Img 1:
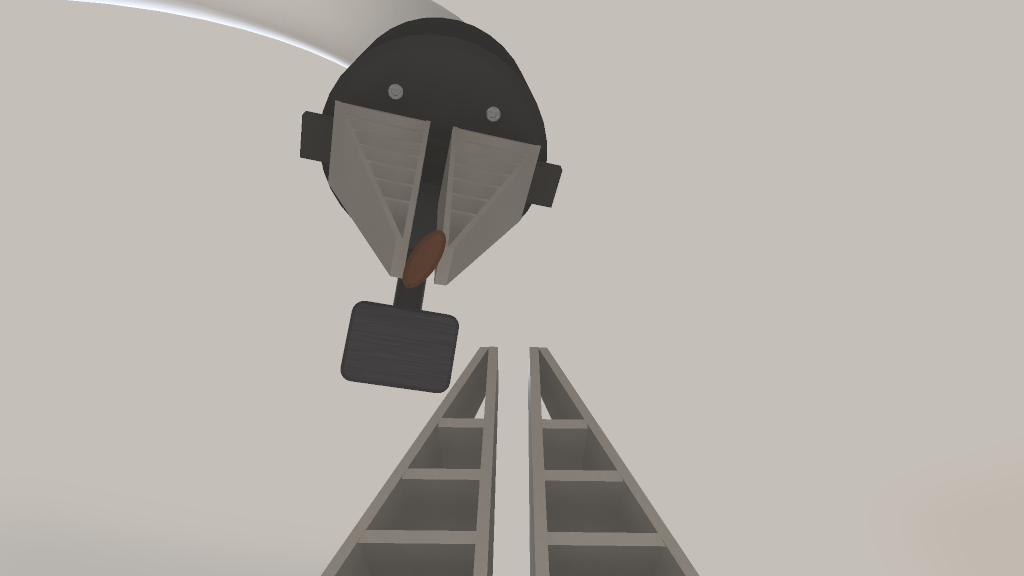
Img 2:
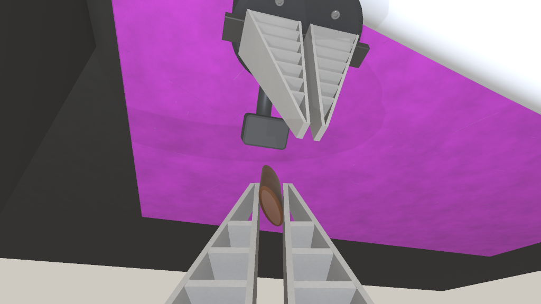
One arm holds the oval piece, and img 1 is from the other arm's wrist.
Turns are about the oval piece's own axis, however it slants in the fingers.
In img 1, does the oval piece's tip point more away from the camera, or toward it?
Toward
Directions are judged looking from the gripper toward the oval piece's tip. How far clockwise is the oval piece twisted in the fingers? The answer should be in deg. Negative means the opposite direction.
-22.8
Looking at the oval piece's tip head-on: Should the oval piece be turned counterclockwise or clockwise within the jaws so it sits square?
Counterclockwise
